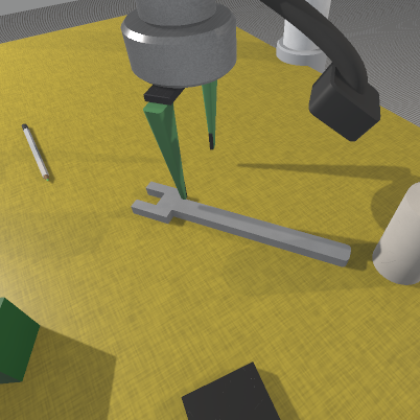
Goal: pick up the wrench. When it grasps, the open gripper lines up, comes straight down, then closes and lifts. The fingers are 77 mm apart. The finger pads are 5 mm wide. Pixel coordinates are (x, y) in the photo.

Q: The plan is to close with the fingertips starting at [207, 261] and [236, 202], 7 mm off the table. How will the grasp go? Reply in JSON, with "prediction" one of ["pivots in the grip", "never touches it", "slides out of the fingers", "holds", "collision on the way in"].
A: {"prediction": "holds"}
